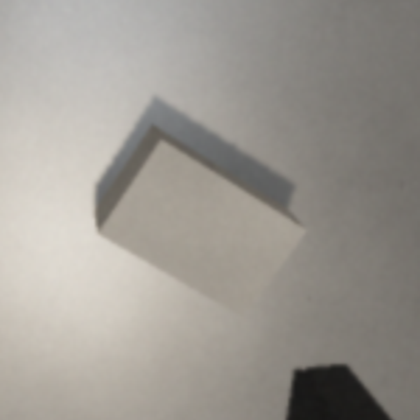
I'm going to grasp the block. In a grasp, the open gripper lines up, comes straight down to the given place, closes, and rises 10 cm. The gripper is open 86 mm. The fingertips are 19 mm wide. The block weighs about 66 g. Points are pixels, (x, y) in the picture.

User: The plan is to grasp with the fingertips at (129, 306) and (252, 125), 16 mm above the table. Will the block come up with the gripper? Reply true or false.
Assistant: true
